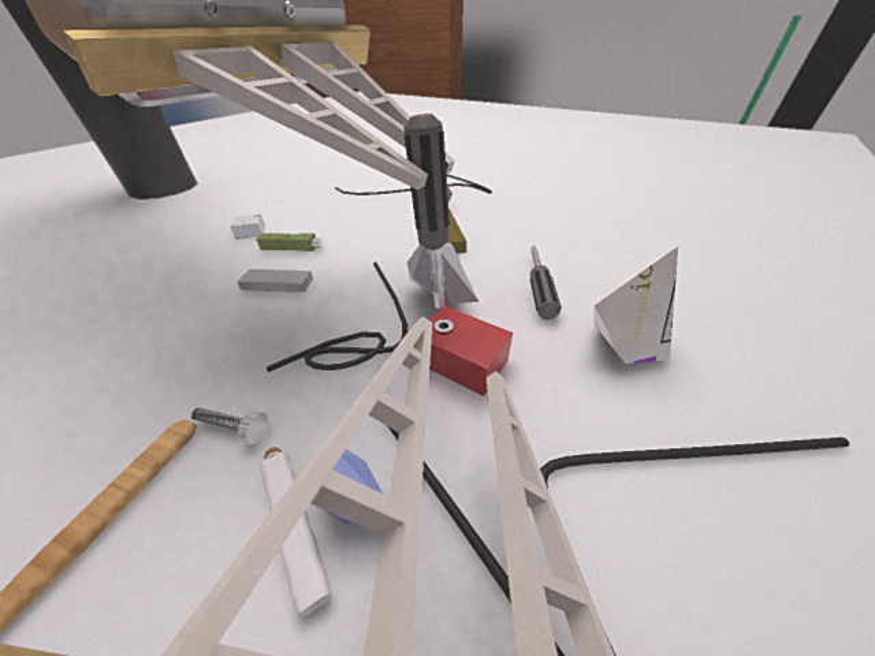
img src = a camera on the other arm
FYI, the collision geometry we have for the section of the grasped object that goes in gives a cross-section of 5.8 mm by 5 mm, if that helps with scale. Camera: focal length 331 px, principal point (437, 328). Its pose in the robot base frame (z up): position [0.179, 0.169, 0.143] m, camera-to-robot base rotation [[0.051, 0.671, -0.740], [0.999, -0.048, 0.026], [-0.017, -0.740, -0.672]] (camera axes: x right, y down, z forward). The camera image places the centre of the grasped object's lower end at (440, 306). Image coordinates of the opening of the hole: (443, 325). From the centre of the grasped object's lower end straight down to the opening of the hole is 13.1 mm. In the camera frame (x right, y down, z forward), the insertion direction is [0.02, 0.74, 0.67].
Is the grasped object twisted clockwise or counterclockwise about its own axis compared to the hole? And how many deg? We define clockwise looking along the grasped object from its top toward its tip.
Hard to tell from this view: probably between 37° clockwise and 7° counterclockwise. I'd look again from closer, or from another side.
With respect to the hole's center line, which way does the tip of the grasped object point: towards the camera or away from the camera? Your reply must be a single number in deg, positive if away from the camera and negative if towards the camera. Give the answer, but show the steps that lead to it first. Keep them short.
If it were straight, the grasped object would be seen about 52° from end-on
It's seen about 54° from end-on
Its top leans 54 - 52 = 2° away from the camera, so its tip points towards the camera
=> -2
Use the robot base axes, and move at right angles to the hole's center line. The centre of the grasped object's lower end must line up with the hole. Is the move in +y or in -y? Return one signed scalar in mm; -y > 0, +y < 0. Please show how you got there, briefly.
Move right ≈ 1.8 mm, along [0.05, 1.00, 0.00]
Move away from the camera ≈ -0.5 mm, along [-1.00, 0.05, 0.00]
y: 1.8 × 1.0 + -0.5 × 0.05 = 1.8 mm
=> -1.8
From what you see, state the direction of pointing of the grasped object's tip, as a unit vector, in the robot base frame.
[0.05, 0.06, -1.00]
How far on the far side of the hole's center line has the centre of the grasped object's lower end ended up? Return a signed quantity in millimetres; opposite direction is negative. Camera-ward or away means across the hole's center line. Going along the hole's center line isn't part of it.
0.5
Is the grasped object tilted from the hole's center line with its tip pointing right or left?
Right
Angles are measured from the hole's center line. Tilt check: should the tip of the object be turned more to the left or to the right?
left
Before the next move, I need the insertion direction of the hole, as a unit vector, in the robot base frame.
[0.00, 0.00, -1.00]
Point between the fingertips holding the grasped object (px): (437, 174)
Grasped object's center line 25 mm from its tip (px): (436, 262)
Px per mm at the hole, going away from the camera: 1.2
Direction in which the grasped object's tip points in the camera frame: [0.08, 0.77, 0.63]
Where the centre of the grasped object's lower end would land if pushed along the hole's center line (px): (440, 324)
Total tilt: 5°
